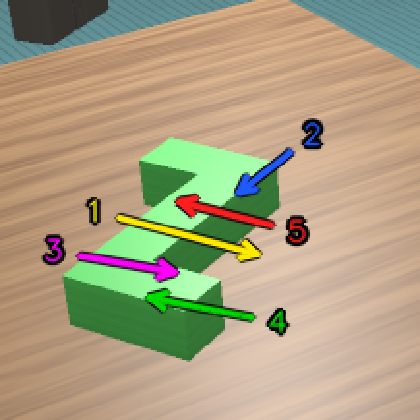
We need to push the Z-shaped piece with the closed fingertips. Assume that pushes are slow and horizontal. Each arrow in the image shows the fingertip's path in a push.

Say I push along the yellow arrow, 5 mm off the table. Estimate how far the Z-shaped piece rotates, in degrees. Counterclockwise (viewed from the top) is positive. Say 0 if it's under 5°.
-22
